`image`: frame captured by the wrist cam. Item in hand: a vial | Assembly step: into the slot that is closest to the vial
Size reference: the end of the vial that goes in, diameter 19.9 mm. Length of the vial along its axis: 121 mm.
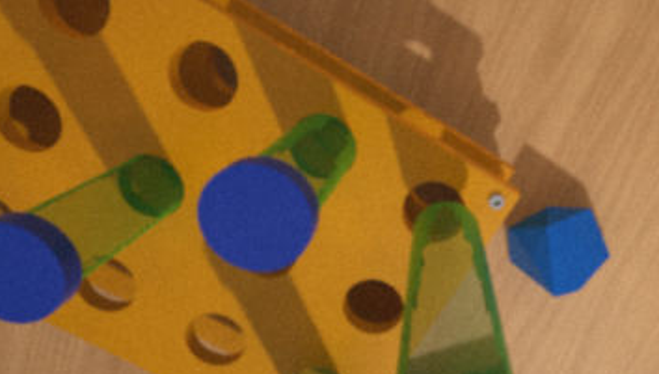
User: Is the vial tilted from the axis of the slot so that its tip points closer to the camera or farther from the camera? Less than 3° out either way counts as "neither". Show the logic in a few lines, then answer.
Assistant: Tip at (446, 233)
50 mm back along its center line: (450, 298)
If it were straight, that would be at (439, 311)
The difference has a component of 13.6 px closer to the camera
At about 4.04 px/mm, that's 13.6 / 4.04 = 3.4 mm
Its back end leans asin(3.4 / 50) = 4° that way, so its tip points farther from the camera
So: farther

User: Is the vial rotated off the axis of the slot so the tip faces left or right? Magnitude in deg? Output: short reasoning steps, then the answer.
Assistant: Tip at (446, 233)
50 mm back along its center line: (450, 298)
If it were straight, that would be at (439, 311)
The difference has a component of 9.0 px right
At about 4.5 px/mm, that's 9.0 / 4.5 = 2.0 mm
Its back end leans asin(2.0 / 50) = 2° that way, so its tip points left
So: left, 2°
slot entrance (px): (434, 212)
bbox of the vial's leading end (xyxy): [416, 204, 476, 261]
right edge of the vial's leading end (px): (476, 236)
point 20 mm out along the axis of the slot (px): (430, 234)
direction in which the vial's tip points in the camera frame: [-0.05, -0.30, 0.95]
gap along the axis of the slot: 15.4 mm
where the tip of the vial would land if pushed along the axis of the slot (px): (448, 216)
